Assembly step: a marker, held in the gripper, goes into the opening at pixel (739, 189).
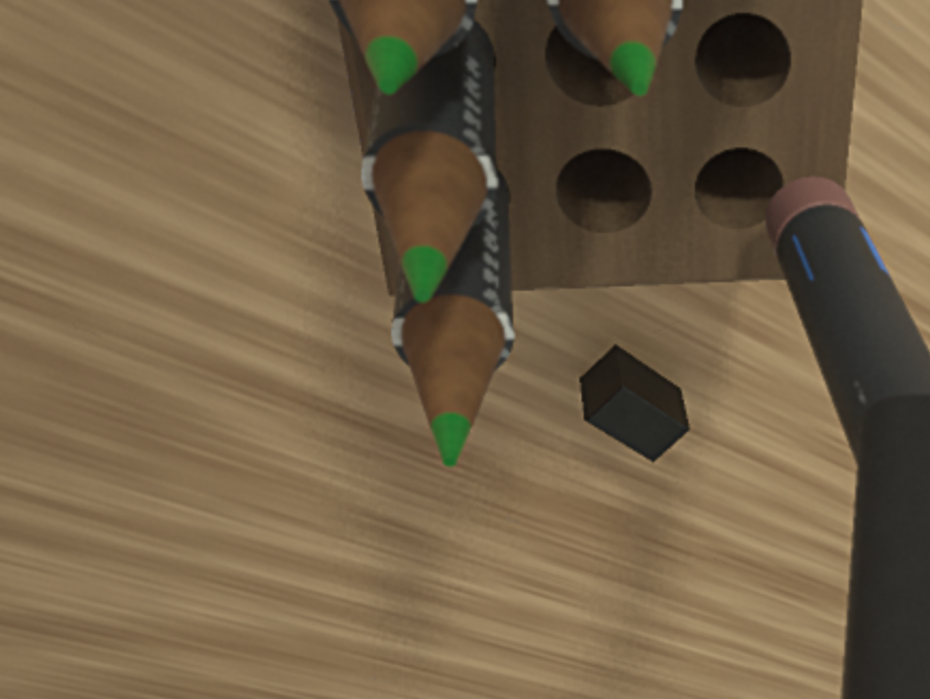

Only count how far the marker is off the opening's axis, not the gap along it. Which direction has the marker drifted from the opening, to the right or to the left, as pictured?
It has drifted to the right.

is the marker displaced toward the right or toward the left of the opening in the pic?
toward the right

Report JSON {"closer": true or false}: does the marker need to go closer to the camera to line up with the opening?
{"closer": true}
